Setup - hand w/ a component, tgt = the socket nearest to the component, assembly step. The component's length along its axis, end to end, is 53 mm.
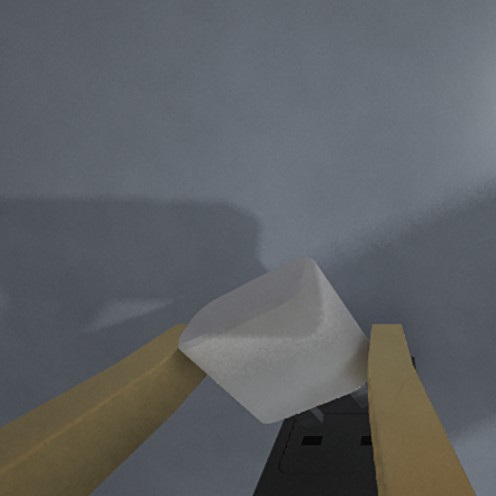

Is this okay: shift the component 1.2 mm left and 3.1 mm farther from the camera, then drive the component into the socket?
Not yet. Swing the component's back end 28° right and 9° farther from the camera, pivoting on its tip. Then make that move, and guide it straight in.
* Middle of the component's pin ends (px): [342, 412]
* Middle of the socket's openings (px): [341, 440]
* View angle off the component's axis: 50°
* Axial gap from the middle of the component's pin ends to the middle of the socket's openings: 15.2 mm
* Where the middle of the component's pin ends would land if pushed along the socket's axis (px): [345, 446]
